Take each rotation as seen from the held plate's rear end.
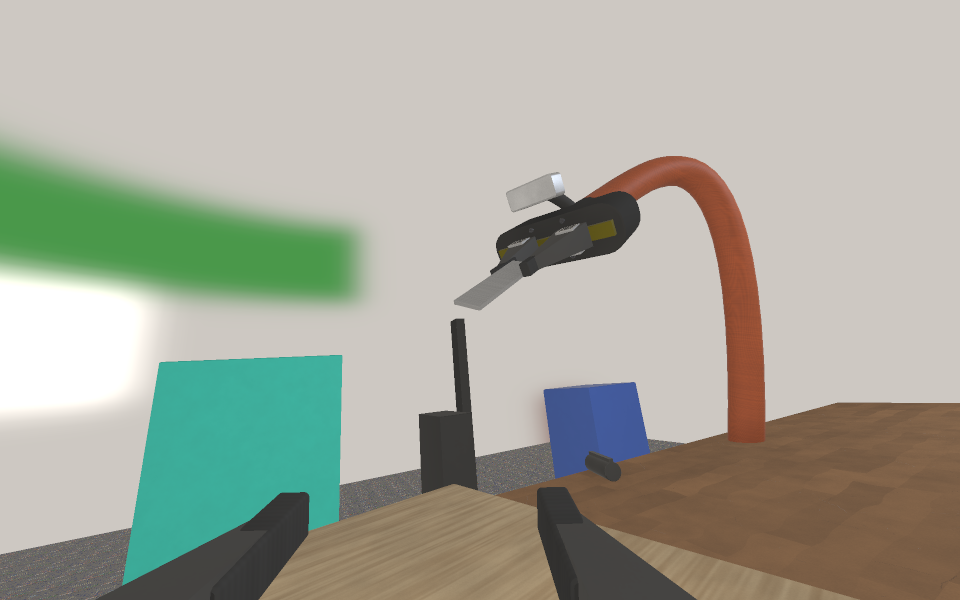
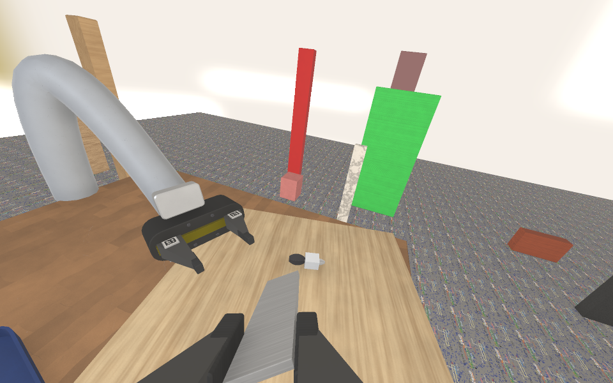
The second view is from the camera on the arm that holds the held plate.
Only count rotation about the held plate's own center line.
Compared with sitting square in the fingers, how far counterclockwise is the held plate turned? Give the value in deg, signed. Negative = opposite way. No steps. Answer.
18

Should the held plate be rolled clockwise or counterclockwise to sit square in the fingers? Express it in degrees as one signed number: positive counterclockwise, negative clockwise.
-18
